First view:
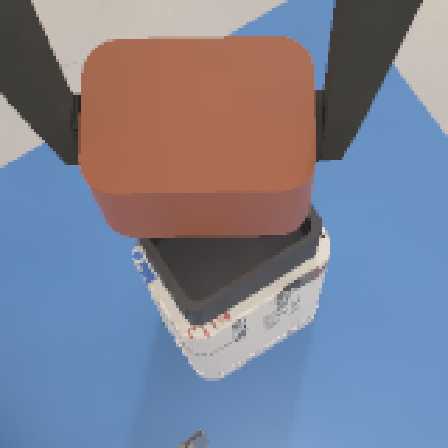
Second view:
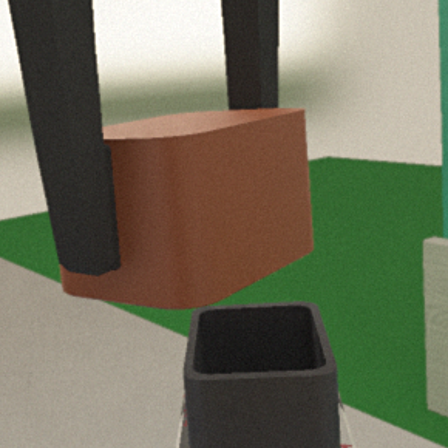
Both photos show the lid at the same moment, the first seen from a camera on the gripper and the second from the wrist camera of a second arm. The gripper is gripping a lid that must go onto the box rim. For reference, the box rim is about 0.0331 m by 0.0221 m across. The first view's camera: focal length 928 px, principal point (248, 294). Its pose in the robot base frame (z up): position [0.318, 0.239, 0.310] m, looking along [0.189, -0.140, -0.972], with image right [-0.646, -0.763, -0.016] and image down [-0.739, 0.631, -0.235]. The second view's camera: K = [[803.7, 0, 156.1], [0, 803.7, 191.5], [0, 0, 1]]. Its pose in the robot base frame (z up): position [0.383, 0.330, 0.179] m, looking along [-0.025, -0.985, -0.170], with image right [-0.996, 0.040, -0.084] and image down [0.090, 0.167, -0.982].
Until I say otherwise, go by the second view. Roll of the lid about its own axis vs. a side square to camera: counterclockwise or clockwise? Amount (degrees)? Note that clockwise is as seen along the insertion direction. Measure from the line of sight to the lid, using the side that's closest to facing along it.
Clockwise, 36.0°

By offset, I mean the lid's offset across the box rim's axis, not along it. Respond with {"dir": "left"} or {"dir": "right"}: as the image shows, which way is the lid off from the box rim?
{"dir": "left"}

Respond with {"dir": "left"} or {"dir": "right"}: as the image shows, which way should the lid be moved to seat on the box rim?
{"dir": "right"}

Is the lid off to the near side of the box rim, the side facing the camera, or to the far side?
far

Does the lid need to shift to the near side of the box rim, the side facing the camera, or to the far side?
near

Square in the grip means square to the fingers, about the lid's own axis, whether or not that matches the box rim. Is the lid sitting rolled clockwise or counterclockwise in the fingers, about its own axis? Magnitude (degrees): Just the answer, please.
0.0°

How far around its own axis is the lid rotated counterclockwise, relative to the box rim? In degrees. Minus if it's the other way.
-31.8
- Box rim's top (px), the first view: (229, 228)
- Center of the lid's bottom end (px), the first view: (205, 167)
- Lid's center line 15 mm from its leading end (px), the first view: (200, 134)
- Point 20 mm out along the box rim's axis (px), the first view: (225, 193)
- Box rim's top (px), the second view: (256, 336)
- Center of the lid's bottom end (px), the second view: (193, 268)
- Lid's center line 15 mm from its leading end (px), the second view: (185, 175)
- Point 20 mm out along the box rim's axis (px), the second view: (248, 213)
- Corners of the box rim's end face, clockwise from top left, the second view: (192, 306), (316, 300), (340, 374), (181, 381)
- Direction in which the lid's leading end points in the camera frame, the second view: [0.09, 0.98, 0.16]
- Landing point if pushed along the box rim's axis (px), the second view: (198, 336)
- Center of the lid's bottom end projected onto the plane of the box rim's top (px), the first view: (209, 188)
